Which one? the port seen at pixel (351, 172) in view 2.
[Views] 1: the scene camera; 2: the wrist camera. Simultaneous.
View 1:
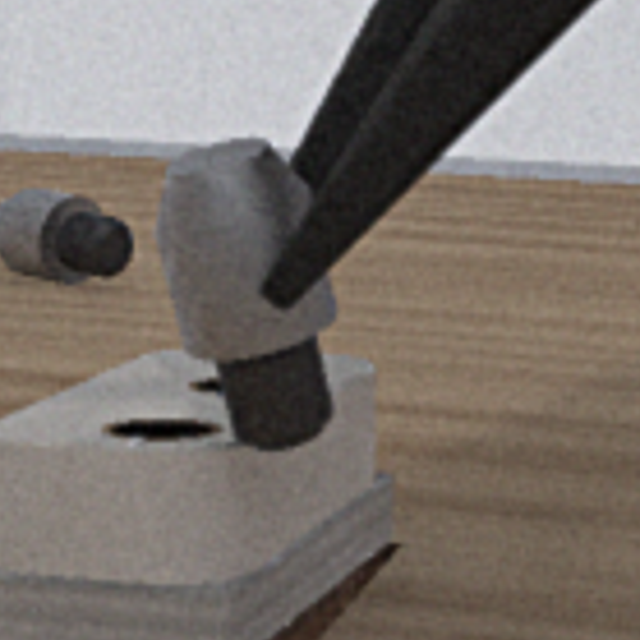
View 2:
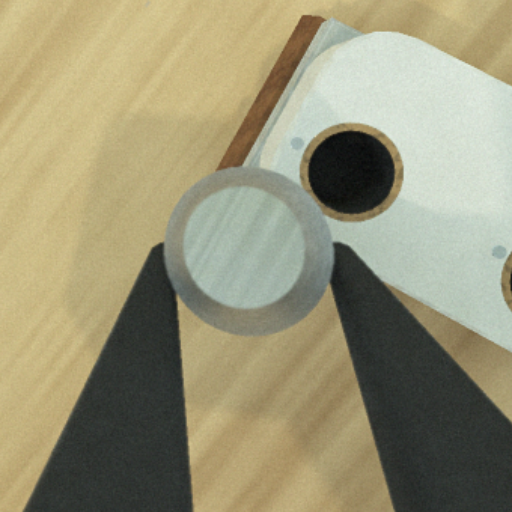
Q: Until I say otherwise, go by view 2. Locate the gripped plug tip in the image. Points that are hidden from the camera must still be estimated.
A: (255, 255)

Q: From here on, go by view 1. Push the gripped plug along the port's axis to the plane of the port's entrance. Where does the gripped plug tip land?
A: (287, 448)

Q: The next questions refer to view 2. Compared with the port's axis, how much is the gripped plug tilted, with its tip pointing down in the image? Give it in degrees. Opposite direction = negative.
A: 15

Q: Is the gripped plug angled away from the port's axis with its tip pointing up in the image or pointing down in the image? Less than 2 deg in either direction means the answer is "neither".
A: Down

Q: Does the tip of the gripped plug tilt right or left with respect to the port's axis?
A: Right

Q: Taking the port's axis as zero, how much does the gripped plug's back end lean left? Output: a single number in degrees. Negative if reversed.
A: 7

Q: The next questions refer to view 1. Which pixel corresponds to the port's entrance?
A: (162, 429)

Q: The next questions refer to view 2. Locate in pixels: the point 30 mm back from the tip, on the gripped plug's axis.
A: (245, 248)

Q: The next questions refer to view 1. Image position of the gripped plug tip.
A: (287, 436)

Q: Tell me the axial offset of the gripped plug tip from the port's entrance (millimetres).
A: 1 mm

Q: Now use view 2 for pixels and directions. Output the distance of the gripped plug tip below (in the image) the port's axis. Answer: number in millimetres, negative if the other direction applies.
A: 13

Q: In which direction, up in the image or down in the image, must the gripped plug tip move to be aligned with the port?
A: Up

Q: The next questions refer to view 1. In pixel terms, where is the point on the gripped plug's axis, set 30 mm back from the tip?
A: (229, 203)

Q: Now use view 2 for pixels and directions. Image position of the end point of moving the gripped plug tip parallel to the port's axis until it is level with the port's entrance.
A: (254, 253)

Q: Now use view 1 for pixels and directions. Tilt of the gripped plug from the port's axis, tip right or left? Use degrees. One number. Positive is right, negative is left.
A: 14

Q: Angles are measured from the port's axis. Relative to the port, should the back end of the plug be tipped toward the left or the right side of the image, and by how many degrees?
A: Toward the right side, 14 degrees

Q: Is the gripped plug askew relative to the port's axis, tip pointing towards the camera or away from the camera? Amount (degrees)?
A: Away, 10 deg

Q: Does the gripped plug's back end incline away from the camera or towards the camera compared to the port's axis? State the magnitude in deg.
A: Towards, 10 deg
